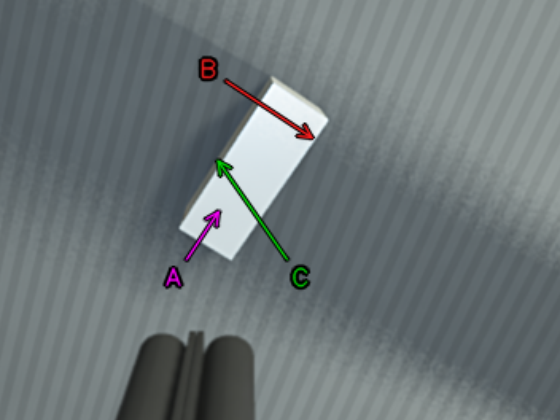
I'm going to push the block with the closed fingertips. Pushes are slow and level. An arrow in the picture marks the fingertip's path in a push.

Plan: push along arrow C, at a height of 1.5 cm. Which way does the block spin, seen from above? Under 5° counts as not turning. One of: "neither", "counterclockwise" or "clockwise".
clockwise
